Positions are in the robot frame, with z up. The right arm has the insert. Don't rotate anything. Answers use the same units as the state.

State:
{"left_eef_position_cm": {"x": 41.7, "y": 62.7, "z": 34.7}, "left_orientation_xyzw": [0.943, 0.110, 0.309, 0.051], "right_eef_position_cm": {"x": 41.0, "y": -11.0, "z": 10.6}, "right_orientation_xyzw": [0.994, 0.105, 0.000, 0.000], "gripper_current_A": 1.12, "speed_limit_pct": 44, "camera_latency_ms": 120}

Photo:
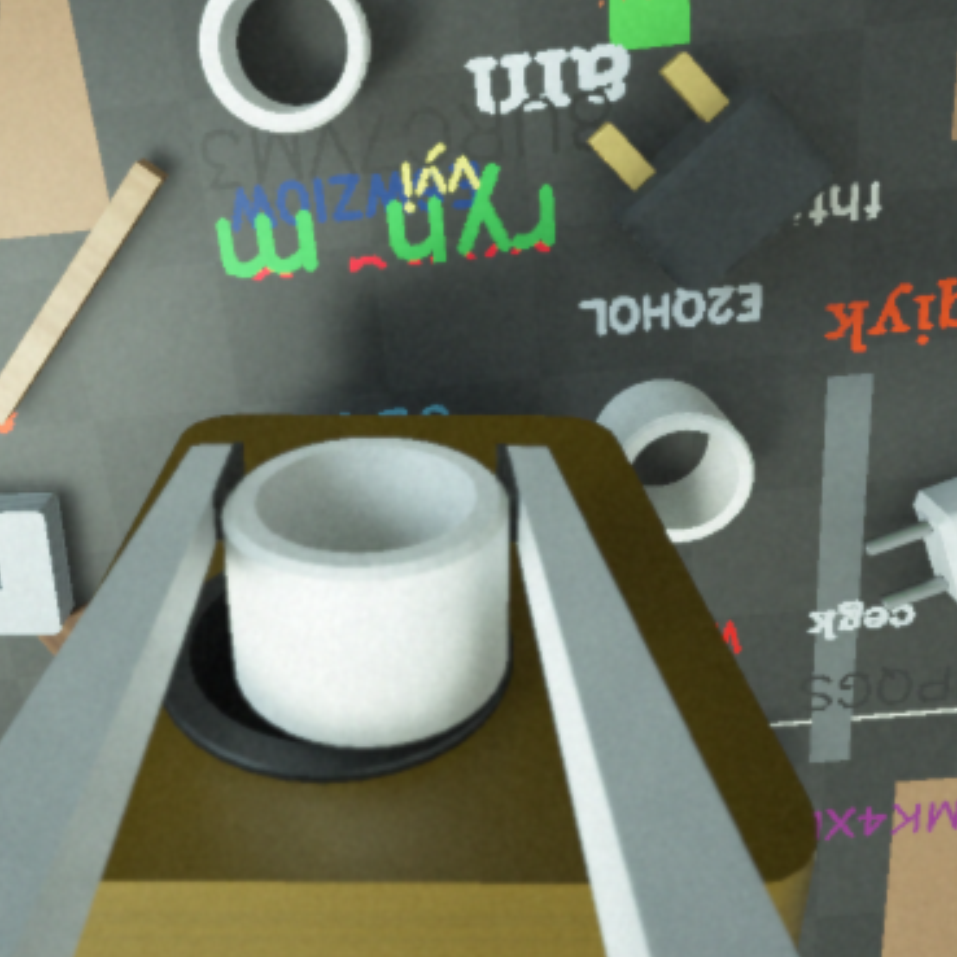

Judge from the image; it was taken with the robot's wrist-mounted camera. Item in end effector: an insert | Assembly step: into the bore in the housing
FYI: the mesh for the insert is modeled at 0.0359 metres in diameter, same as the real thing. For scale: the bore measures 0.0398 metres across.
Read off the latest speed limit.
44%
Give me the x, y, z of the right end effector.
{"x": 41.0, "y": -11.0, "z": 10.6}
